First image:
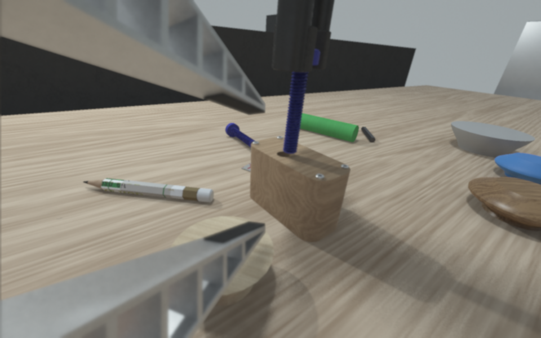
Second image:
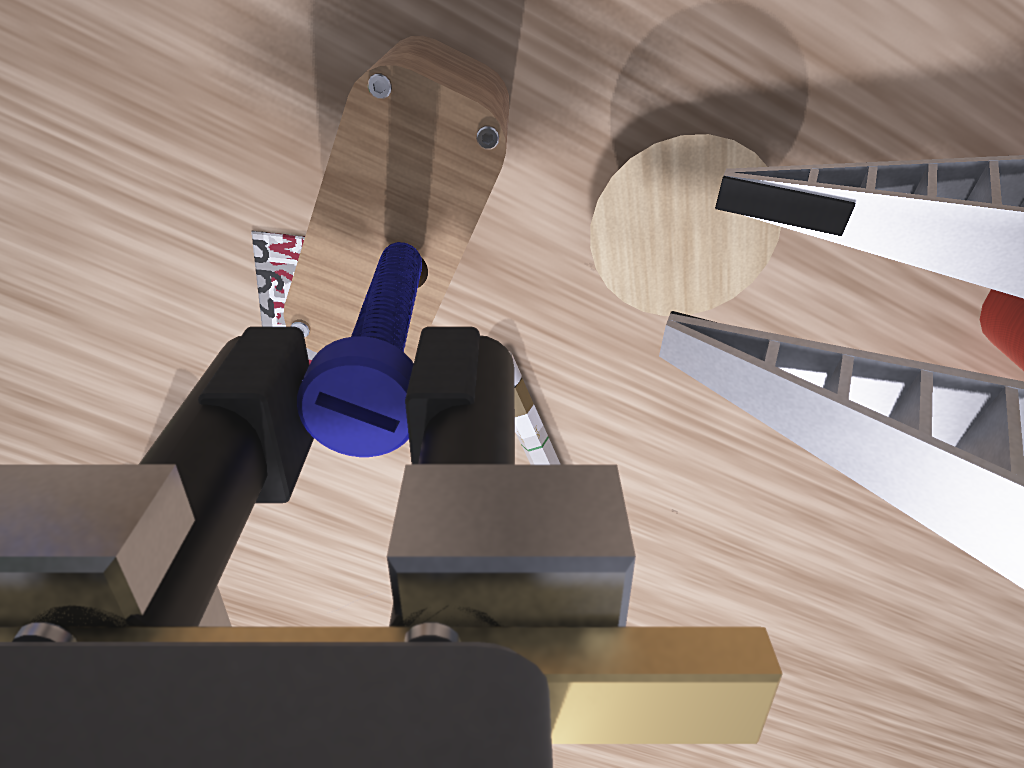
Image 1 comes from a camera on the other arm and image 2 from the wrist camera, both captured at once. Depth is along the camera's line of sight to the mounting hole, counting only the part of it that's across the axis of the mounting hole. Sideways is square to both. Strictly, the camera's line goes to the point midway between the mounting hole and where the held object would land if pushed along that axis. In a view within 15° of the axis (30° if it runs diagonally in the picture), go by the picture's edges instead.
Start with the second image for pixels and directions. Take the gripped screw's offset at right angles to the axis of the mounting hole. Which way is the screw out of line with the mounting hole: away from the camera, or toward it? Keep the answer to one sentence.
It is out of line toward the camera.
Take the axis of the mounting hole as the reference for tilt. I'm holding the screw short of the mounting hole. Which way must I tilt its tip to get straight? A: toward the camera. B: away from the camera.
A
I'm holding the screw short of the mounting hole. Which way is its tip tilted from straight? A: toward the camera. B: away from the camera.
B
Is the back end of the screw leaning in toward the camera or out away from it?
toward
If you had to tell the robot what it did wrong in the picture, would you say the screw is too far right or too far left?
I'd say it's too far left.
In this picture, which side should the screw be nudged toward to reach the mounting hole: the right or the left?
It should be nudged toward the right.
